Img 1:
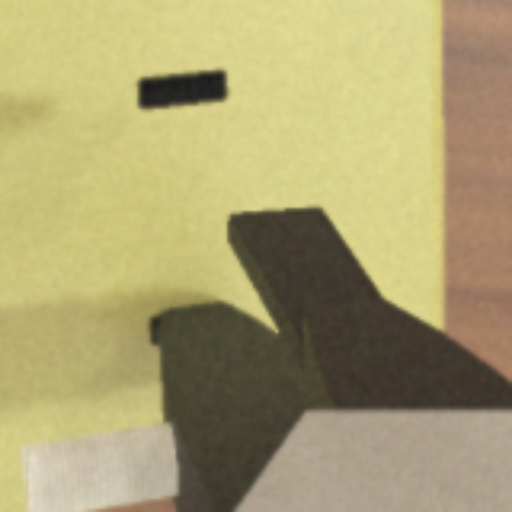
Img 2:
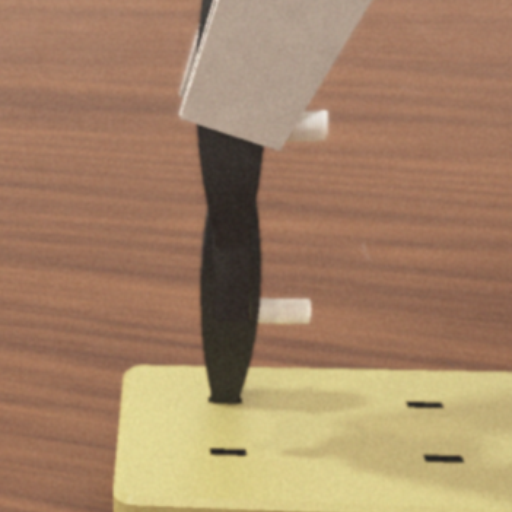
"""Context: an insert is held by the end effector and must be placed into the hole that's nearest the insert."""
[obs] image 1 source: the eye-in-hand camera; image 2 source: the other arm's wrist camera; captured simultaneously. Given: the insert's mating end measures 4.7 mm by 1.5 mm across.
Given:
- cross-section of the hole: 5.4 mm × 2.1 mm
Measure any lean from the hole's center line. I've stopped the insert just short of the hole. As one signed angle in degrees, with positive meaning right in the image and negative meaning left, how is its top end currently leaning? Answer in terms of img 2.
-2.4°
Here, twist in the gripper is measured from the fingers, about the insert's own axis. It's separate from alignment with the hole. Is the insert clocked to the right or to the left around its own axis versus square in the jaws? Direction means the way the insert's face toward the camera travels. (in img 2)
left
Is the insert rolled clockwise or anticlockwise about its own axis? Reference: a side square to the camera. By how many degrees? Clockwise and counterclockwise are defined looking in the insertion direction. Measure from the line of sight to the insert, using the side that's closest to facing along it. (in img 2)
2.1° clockwise
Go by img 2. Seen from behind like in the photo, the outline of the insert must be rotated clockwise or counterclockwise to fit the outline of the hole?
counterclockwise
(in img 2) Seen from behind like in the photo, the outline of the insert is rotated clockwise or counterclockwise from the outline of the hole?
clockwise
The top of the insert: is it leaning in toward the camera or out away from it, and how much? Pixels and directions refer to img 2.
Out away from the camera, 5.1 degrees
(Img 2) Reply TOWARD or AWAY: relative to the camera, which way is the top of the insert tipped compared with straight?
AWAY
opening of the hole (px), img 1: (182,89)
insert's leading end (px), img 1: (274,222)
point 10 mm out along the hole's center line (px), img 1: (218,144)
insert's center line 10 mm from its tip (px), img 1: (335,321)
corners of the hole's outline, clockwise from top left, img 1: (136,77), (227,68), (228,101), (138,111)
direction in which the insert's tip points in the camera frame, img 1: [-0.37, -0.34, 0.87]
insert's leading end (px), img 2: (232,319)
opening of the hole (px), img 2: (228,452)
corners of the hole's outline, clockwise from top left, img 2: (209,447), (246,448), (247,456), (209,455)
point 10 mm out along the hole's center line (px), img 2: (230,393)
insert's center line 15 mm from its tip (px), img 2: (232,215)
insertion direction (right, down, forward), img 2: [0.07, 0.88, 0.47]
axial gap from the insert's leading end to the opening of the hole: 22 mm
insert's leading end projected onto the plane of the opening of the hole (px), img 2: (226,451)
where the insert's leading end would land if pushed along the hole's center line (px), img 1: (186,89)
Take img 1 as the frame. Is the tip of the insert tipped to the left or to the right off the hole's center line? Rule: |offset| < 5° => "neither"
neither
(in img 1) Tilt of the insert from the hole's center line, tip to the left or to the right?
left
